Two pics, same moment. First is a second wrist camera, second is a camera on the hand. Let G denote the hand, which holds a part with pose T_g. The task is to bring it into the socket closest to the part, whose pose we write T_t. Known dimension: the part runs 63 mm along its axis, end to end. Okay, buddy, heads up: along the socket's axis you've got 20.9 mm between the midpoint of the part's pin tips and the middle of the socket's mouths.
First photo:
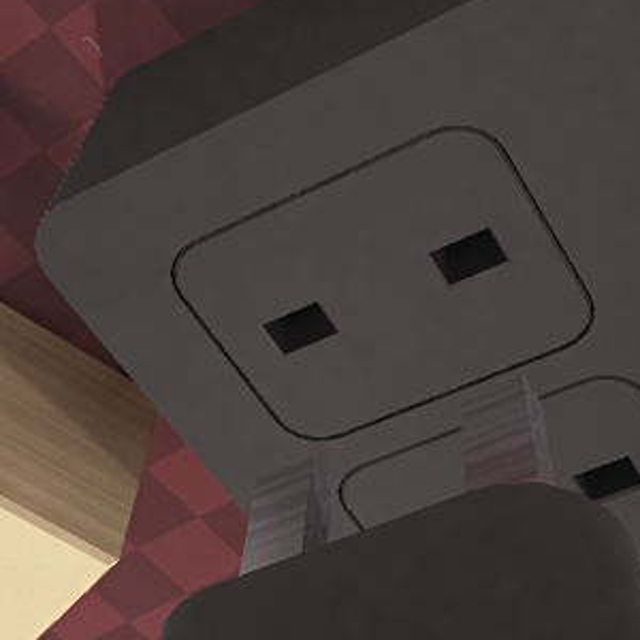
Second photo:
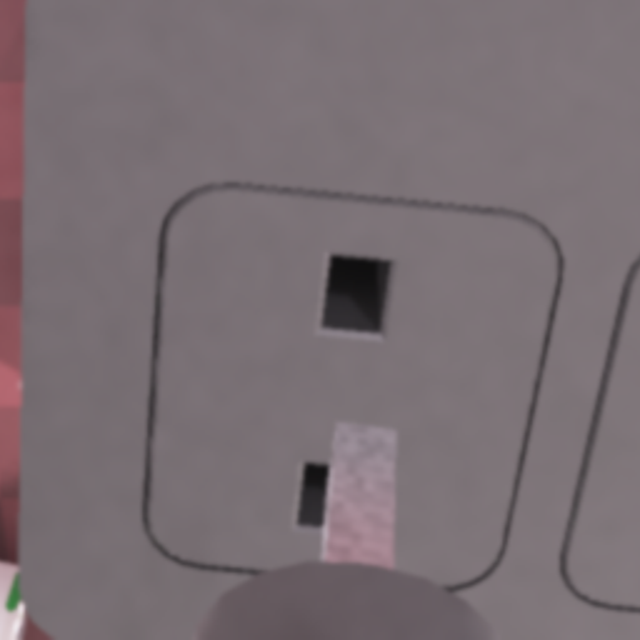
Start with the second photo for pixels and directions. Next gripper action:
Tilt the part's tail end 3 deg to the right, pivoting on its tip. Move the part 1 mm further from the camera. Then guide it straight in.
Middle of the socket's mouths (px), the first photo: (382, 296)
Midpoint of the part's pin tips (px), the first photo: (395, 438)
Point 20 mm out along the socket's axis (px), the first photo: (382, 436)
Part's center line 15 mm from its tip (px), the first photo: (392, 580)
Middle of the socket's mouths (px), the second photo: (341, 402)
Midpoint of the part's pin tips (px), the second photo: (343, 577)
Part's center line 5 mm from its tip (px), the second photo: (340, 634)
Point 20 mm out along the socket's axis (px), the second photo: (342, 582)
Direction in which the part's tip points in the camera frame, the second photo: [0.09, -0.39, 0.92]
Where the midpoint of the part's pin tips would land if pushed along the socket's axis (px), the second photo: (342, 389)
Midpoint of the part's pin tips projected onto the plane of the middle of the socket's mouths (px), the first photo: (393, 291)
